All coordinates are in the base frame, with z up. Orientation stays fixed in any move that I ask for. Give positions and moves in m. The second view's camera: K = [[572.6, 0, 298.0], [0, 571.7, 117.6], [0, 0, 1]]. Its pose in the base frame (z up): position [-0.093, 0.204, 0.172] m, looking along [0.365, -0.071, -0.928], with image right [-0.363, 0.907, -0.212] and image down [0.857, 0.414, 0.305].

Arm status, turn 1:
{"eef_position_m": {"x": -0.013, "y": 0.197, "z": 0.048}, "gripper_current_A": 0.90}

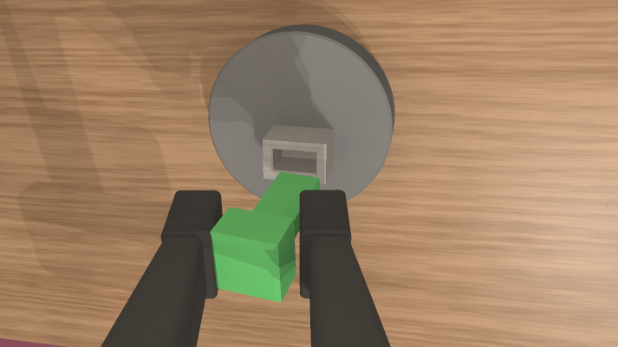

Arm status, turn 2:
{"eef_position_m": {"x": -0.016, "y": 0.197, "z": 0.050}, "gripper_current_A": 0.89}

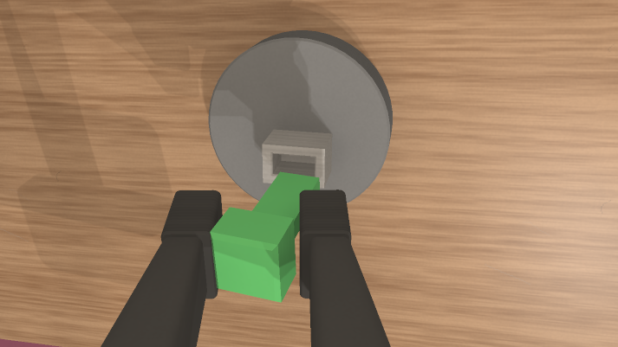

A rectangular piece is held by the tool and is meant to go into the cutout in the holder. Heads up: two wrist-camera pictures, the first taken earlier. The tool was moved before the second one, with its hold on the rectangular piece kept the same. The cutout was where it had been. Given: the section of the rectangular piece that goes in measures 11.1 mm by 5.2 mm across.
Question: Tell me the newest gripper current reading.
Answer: 0.89 A

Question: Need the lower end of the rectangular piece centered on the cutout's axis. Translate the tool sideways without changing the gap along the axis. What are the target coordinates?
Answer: {"x": -0.016, "y": 0.193, "z": 0.050}

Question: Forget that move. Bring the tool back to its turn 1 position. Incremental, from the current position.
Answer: {"x": 0.003, "y": 0.000, "z": -0.002}
